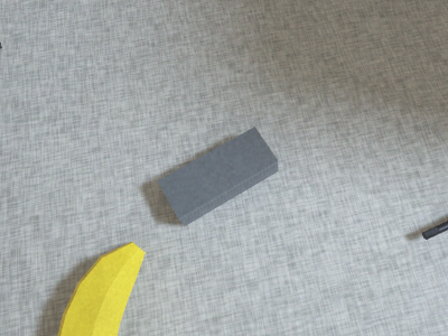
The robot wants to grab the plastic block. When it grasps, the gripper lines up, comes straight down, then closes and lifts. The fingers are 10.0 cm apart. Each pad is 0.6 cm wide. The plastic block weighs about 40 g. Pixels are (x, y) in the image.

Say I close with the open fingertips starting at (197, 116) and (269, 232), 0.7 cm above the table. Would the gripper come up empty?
No.
